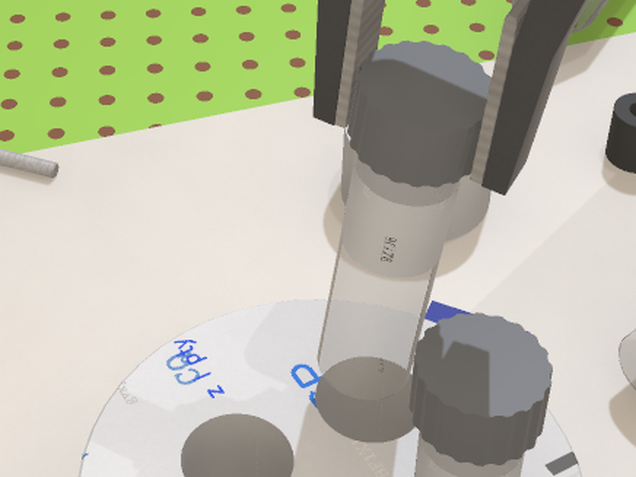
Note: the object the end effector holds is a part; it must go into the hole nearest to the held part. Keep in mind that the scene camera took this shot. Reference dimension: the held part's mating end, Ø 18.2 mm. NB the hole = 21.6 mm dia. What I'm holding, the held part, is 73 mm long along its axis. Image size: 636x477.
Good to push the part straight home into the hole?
No. Tilt the part's top 5 deg left and 2 deg farther from the camera, pivoting on its tip. Shift the part 2 mm right. Then push it straight in.
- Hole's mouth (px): (369, 398)
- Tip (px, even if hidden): (363, 365)
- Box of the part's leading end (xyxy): [321, 332, 404, 399]
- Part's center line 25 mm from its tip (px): (382, 279)
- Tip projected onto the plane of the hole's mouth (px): (360, 394)
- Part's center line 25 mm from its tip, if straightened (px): (369, 274)
